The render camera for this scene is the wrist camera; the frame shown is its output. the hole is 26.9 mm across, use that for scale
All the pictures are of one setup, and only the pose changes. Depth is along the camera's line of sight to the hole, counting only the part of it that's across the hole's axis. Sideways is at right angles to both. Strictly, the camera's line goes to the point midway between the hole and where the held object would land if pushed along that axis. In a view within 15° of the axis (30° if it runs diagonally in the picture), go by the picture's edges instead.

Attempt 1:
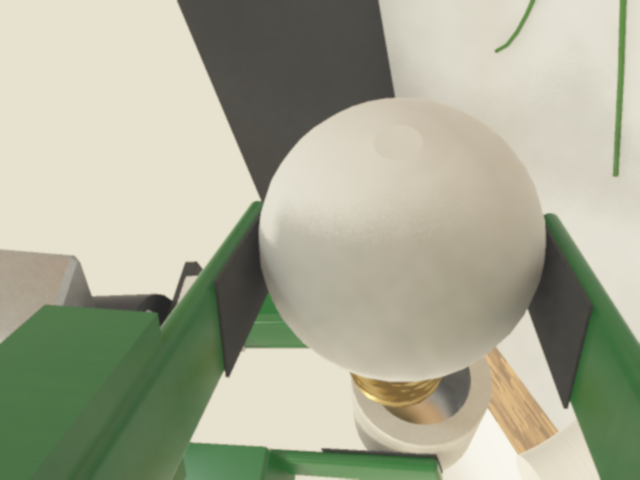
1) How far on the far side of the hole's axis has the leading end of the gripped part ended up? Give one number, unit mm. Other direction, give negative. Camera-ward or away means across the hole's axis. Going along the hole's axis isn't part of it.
0

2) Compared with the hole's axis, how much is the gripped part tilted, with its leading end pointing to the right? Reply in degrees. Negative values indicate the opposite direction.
1
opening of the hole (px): [419, 374]
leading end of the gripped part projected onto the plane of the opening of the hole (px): [394, 370]

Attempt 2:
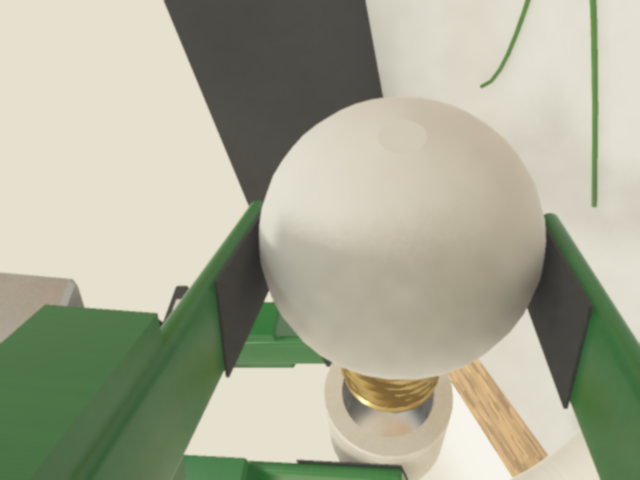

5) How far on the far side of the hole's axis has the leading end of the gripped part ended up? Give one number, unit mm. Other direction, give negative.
-2

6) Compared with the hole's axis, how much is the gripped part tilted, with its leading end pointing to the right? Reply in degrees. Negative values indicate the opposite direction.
0
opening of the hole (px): [387, 391]
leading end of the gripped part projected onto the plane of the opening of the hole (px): [388, 397]

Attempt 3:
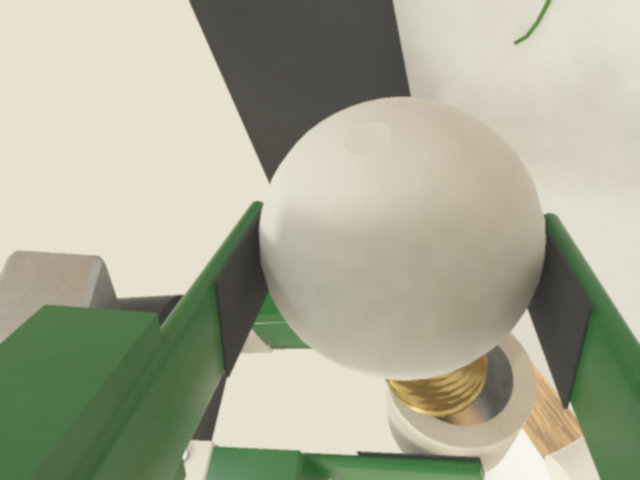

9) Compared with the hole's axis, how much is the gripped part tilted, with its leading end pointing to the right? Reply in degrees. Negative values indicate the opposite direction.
10
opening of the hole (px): [458, 373]
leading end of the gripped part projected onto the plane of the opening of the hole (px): [435, 372]

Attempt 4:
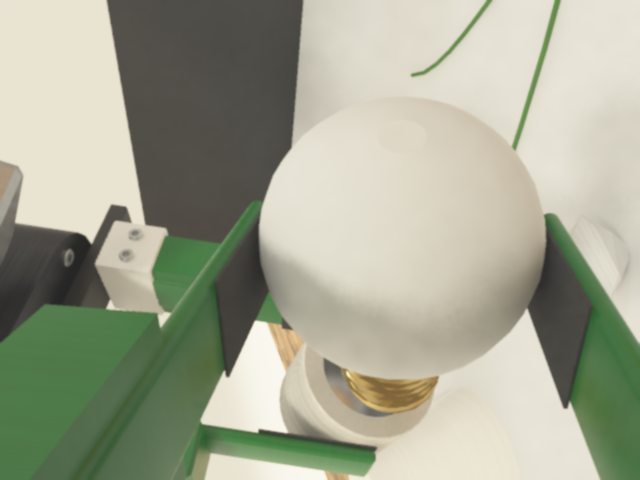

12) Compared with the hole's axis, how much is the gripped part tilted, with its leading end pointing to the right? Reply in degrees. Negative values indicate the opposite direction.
16
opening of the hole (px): [370, 366]
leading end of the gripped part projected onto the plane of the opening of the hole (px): [381, 374]

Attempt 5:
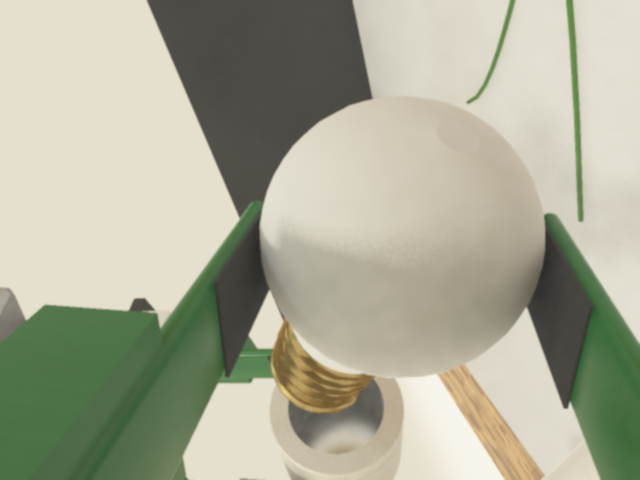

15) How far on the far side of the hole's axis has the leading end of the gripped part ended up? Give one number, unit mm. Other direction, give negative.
3

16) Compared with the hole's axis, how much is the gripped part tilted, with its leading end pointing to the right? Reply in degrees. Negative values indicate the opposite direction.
-19
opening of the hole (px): [335, 405]
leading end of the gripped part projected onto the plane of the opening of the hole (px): [323, 396]

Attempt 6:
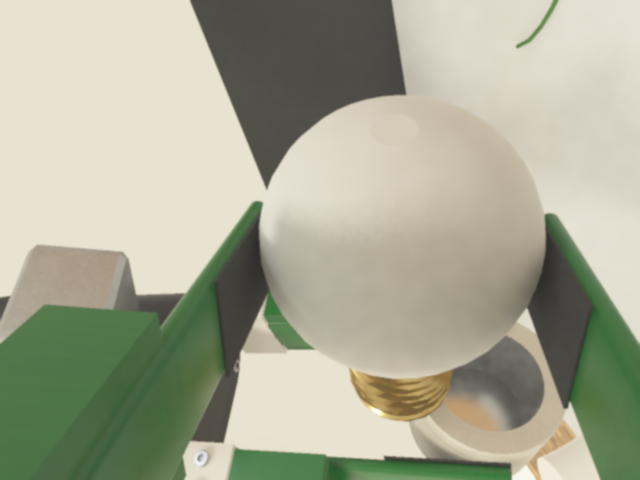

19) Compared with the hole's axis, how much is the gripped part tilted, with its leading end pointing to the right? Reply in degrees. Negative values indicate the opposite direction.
3
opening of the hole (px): [488, 378]
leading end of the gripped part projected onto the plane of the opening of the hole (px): [400, 375]

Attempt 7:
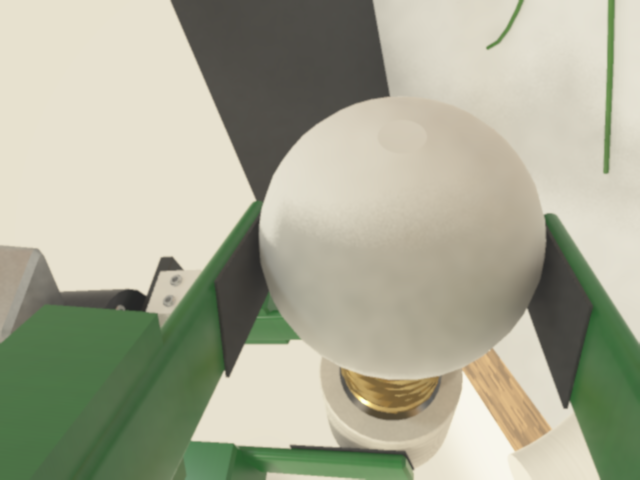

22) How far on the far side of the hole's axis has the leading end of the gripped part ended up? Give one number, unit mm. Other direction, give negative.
0

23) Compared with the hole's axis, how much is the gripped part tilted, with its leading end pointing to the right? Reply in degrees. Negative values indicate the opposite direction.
0
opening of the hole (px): [389, 369]
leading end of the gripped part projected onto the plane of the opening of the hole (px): [389, 369]

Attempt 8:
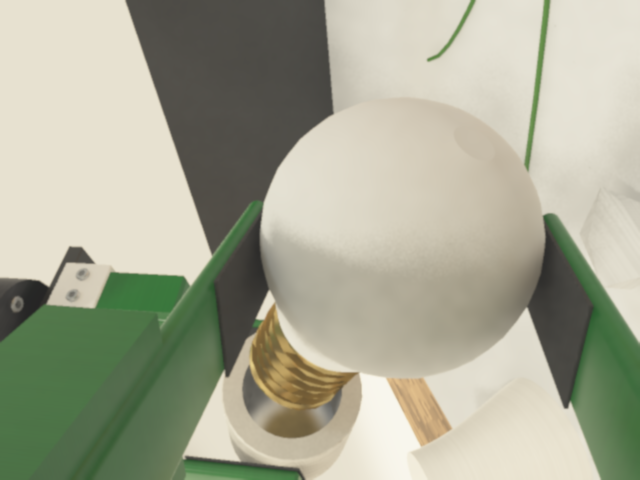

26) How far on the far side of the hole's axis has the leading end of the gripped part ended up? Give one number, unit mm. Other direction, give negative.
3

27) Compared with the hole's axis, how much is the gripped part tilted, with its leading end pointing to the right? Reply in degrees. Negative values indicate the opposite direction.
-16
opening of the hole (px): [292, 386]
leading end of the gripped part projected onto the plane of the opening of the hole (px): [294, 375]
